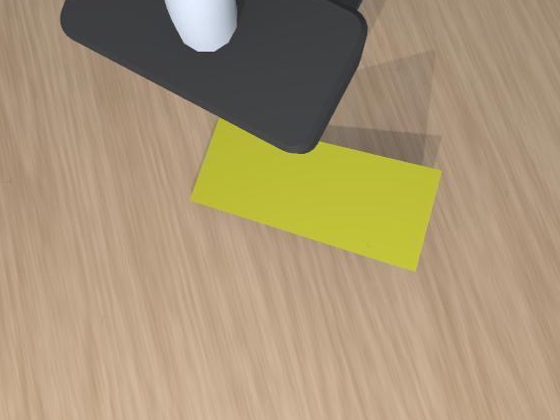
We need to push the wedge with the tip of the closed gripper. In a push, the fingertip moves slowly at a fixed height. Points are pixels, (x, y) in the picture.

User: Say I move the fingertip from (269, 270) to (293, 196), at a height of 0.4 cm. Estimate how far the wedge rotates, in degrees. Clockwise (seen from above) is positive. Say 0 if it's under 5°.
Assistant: 23
